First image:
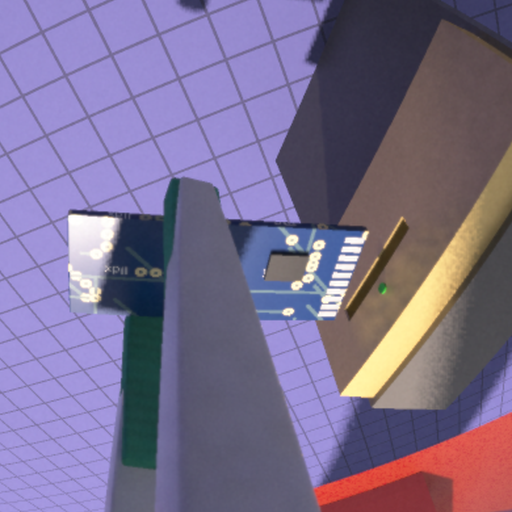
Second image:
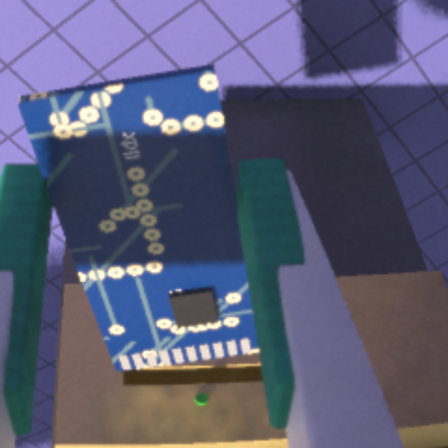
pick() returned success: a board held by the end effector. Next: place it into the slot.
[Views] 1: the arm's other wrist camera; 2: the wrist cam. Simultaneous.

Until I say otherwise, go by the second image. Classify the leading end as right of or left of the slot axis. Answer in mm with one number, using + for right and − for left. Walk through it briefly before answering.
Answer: Leading end at (187, 358), slot at (199, 374)
Gap along the axis ≈ 4.5 mm
Pushed straight in, it lands at (186, 375)
Its miss has a component of 12.6 px left
Scale that way ≈ 6.5 px/mm
Offset = 12.6 / 6.5 = 1.9 mm
Answer: -1.9
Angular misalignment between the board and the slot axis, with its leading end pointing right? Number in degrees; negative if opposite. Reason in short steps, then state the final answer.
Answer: Leading end at (187, 358)
50 mm back along its center line: (115, 87)
If it were straight, that would be at (202, 83)
The difference has a component of 86.6 px left
At about 9.29 px/mm, that's 86.6 / 9.29 = 9.3 mm
Its back end leans asin(9.3 / 50) = 11° that way, so its leading end points right
Answer: 11
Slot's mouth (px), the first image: (375, 271)
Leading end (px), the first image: (350, 276)
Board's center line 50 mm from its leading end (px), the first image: (71, 264)
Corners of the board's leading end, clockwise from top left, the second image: (116, 363), (259, 344), (260, 352), (116, 372)
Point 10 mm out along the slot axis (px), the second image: (202, 336)
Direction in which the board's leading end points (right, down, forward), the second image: [0.15, 0.81, 0.57]
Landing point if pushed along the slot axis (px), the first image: (370, 279)
